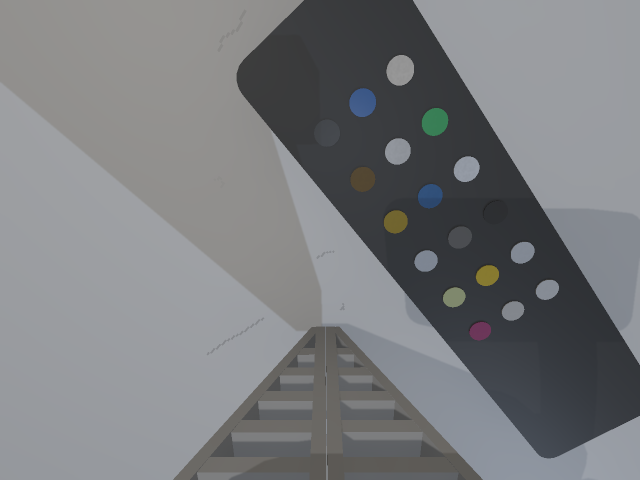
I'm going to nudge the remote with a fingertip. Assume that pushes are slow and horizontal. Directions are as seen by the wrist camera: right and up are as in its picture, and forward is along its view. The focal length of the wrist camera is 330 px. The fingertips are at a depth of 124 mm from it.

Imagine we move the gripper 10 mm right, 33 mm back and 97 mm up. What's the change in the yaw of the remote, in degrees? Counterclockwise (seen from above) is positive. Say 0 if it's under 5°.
-23

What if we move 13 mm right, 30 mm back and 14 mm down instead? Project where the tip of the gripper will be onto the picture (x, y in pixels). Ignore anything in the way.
[373, 427]
